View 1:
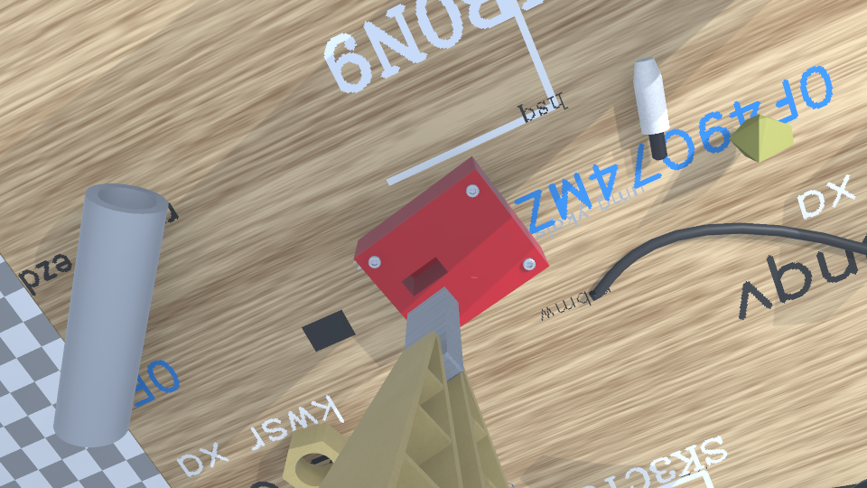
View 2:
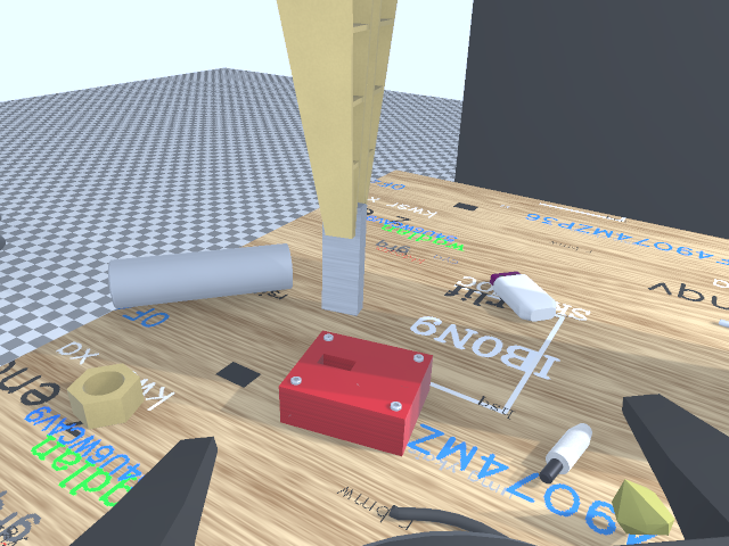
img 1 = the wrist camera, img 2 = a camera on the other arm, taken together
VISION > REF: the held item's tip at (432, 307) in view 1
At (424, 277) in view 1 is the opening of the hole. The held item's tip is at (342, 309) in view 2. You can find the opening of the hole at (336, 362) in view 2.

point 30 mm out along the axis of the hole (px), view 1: (425, 312)
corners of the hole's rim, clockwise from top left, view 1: (401, 281), (435, 256), (448, 272), (413, 296)
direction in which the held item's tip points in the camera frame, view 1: [0.00, -0.32, 0.95]
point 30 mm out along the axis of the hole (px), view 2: (337, 304)
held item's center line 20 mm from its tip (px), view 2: (343, 267)
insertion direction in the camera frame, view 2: [-0.03, 0.89, 0.46]
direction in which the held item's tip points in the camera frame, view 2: [-0.04, 0.90, 0.44]
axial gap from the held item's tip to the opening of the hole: 28.6 mm
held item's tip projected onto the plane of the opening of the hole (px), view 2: (341, 364)
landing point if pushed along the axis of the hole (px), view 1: (431, 274)
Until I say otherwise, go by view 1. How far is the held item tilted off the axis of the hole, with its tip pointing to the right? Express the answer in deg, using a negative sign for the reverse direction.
+1
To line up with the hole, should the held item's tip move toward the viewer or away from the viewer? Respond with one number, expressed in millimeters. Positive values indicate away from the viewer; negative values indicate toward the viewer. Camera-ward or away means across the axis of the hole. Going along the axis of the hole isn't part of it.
+1.1
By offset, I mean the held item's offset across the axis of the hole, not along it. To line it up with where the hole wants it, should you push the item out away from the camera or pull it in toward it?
Push out
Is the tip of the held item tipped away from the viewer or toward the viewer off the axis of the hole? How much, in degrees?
1° away
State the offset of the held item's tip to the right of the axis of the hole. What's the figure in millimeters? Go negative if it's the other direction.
+2.5
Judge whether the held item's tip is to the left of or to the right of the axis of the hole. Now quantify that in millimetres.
2.5 mm right
